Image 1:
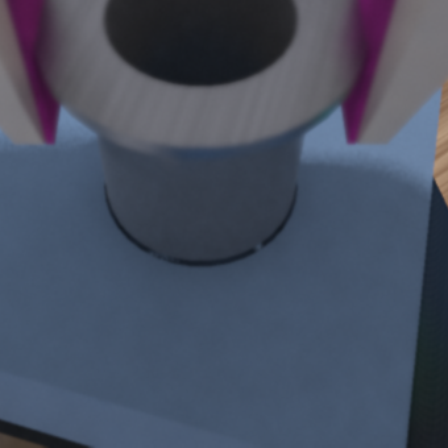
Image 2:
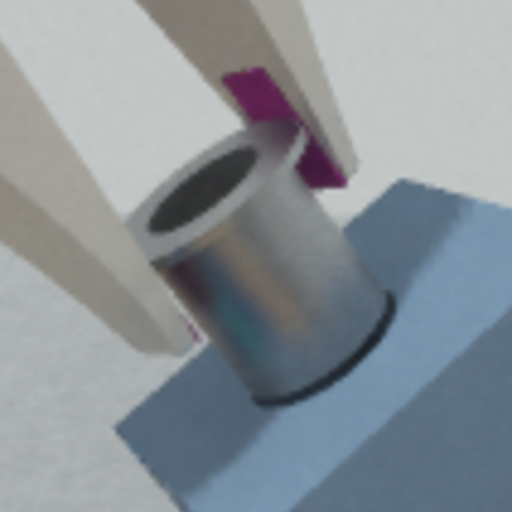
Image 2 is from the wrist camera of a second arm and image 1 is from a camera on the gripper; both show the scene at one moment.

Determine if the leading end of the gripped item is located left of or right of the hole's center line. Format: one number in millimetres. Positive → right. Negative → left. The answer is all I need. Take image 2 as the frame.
-0.2
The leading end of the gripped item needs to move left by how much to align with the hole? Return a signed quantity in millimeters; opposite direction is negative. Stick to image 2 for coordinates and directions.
-0.2
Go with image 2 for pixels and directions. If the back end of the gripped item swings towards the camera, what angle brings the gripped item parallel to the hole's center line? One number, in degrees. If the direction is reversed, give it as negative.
0
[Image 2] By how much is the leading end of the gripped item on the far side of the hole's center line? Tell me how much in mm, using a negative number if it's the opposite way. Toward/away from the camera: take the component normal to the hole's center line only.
0.5
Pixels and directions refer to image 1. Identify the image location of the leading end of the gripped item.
(200, 176)
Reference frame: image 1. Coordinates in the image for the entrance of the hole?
(201, 180)
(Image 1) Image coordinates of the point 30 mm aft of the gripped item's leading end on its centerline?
(200, 33)
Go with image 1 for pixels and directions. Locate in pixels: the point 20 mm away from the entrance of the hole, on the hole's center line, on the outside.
(200, 94)
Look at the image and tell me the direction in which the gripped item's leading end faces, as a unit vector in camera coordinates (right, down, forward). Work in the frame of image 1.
[0.00, 0.61, 0.80]
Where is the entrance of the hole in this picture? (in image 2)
(322, 346)
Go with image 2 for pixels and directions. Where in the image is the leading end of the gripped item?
(315, 338)
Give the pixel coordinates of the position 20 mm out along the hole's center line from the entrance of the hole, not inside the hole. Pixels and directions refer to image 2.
(255, 257)
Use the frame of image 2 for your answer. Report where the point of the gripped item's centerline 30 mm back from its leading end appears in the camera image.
(213, 203)
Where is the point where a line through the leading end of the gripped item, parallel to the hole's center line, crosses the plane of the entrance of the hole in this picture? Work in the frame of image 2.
(321, 346)
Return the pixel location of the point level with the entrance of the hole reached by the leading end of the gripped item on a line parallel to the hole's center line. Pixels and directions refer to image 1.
(200, 183)
